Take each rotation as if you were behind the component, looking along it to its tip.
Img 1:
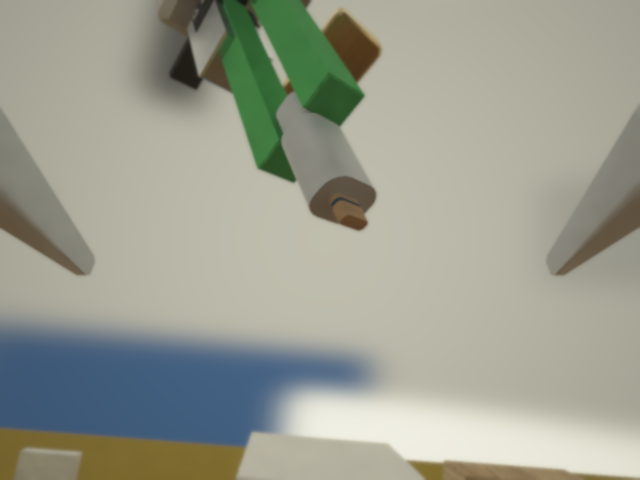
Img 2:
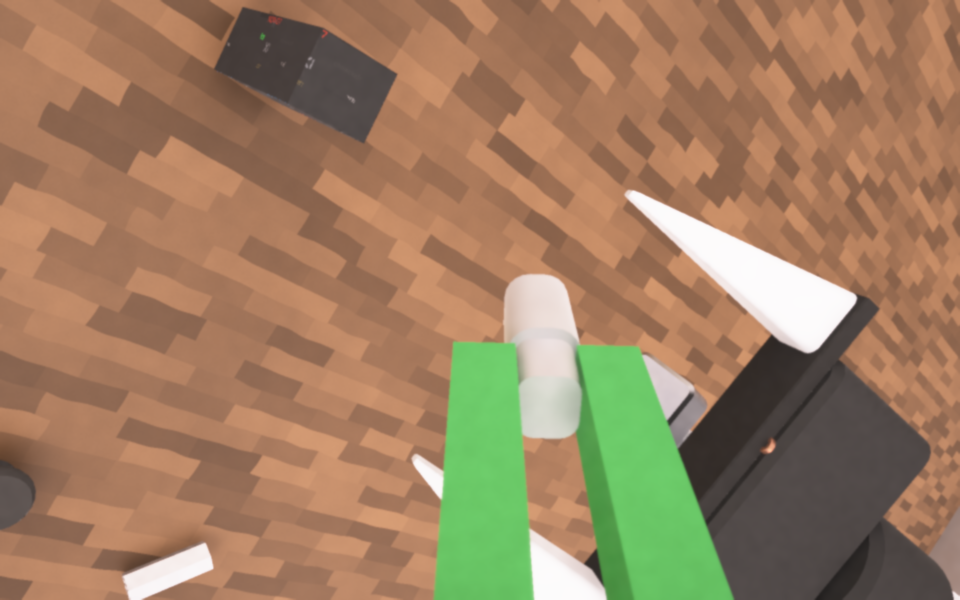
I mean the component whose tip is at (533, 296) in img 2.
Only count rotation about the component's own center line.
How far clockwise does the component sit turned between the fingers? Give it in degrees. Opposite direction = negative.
-0.1
